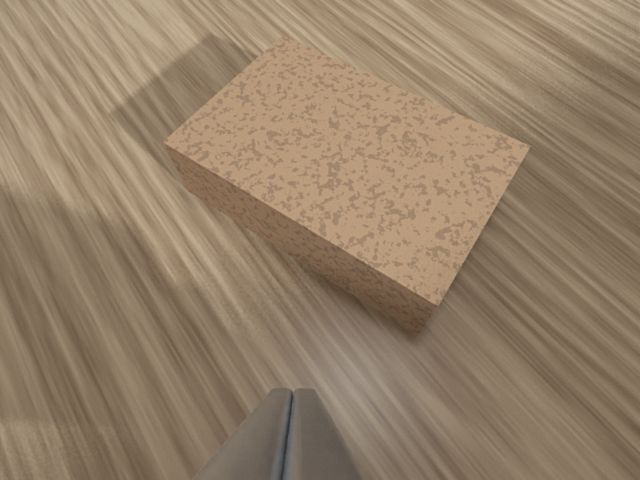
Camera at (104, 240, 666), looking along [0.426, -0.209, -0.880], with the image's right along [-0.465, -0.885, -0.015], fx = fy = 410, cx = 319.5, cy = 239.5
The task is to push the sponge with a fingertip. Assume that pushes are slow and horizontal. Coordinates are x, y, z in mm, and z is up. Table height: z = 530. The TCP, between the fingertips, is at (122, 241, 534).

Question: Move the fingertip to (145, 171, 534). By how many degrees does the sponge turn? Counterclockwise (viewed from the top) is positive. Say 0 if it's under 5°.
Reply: 27
